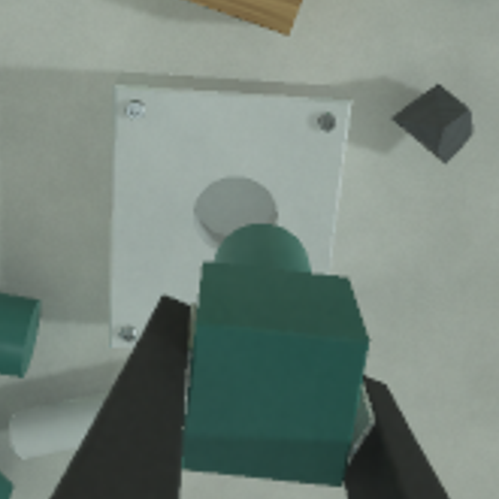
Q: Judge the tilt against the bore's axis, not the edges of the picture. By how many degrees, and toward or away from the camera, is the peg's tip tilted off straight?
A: 4 degrees, away from the camera.
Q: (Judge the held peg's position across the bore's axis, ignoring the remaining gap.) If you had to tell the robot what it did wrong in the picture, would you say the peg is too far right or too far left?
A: I'd say it's too far right.
